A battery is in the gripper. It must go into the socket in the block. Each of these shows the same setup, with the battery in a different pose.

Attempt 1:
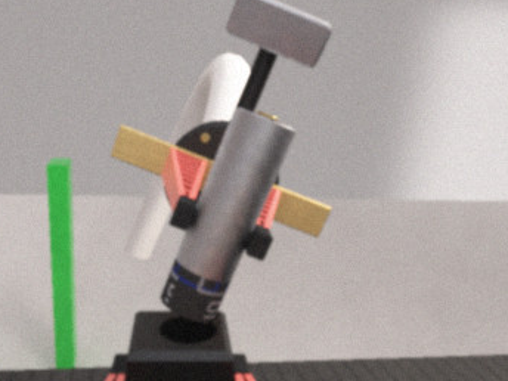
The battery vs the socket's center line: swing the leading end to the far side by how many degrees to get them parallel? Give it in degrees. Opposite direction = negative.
3
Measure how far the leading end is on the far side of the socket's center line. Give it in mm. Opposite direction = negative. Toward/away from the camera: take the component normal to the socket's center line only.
-5
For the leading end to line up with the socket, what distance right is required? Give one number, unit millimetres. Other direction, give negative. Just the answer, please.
0
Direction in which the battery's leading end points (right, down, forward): [-0.36, 0.89, 0.28]

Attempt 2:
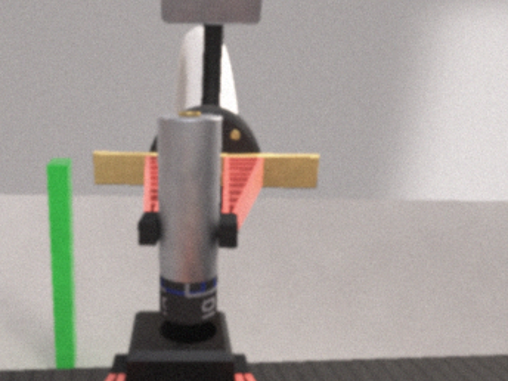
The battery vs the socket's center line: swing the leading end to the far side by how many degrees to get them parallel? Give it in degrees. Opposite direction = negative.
0
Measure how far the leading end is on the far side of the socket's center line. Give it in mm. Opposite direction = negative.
0
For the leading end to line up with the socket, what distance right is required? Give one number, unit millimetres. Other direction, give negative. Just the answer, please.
0
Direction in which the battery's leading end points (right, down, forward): [0.00, 0.94, 0.34]

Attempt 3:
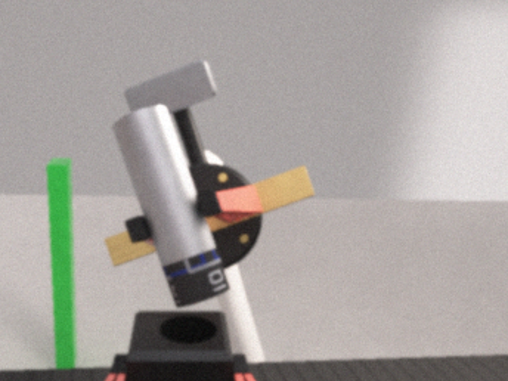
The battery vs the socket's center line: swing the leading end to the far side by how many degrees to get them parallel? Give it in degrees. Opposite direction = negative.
18
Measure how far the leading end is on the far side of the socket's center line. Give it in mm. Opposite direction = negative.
0
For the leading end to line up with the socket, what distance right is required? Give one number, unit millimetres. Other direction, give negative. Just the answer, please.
-5
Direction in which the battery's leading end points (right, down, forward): [0.33, 0.94, 0.01]

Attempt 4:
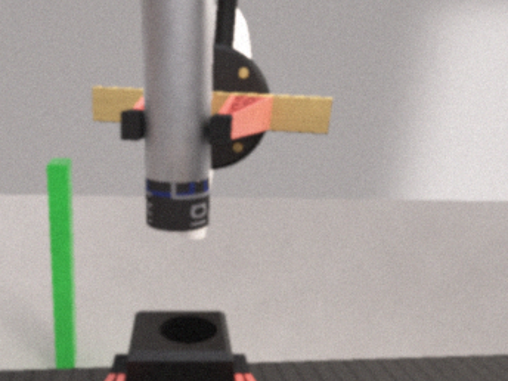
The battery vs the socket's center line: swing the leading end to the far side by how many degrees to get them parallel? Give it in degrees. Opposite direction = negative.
0
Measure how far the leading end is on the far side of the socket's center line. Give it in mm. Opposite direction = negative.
-5
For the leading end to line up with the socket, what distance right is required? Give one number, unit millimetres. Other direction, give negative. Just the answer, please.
4
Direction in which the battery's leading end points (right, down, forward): [0.00, 0.94, 0.34]

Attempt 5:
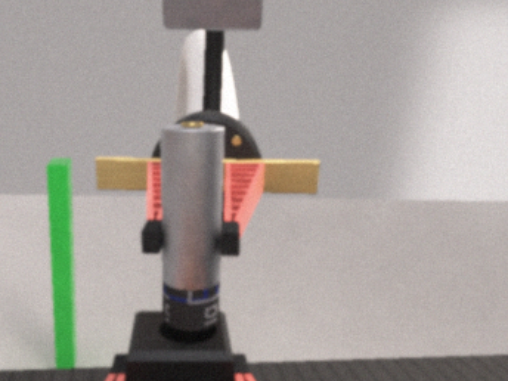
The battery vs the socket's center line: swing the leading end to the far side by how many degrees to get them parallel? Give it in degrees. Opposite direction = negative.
0
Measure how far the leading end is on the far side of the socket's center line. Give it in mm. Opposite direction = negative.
2
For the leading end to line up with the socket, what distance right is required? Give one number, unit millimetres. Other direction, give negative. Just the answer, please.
-1
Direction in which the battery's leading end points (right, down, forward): [0.00, 0.94, 0.34]

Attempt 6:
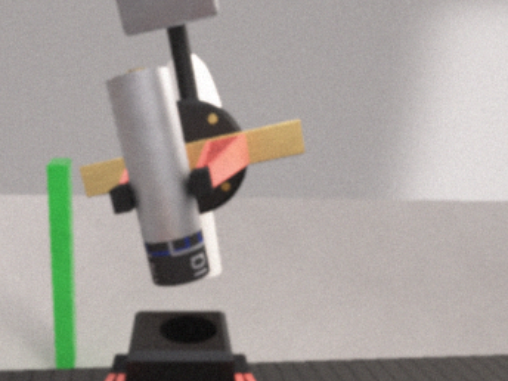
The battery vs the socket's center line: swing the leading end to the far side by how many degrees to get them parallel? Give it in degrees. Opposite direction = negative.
5
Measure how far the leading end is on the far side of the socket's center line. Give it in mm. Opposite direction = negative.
-1
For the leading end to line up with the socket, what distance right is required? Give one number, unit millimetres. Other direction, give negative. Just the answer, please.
2
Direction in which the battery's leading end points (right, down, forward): [0.21, 0.95, 0.24]
